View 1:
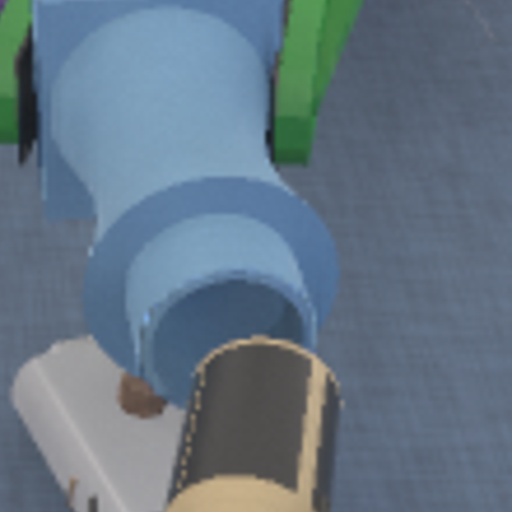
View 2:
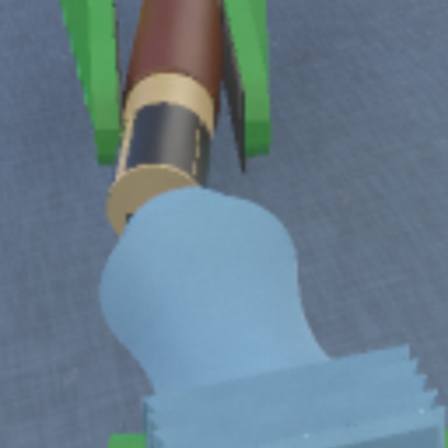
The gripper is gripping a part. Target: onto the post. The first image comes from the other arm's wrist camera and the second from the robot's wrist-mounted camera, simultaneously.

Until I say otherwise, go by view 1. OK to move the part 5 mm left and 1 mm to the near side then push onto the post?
No. That move goes the wrong way. Swing the part's tail end 16° right, pivoting on its leading end. Shift the part 5 mm right and 1 mm to the near side. Then push it straight on.
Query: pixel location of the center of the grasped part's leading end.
(228, 344)
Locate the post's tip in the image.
(265, 399)
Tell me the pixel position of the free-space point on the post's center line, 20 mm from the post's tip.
(281, 293)
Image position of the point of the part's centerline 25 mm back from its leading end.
(193, 224)
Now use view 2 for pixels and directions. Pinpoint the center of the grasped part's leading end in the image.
(183, 242)
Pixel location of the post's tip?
(156, 209)
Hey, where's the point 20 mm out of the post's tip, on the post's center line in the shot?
(145, 280)
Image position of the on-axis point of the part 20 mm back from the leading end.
(214, 316)
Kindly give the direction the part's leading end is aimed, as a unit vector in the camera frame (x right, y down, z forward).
[-0.30, -0.51, 0.80]
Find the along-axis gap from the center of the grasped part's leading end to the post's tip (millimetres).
10
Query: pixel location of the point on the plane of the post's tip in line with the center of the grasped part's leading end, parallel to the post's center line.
(187, 210)
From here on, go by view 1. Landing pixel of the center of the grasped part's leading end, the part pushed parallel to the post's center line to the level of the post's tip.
(218, 397)
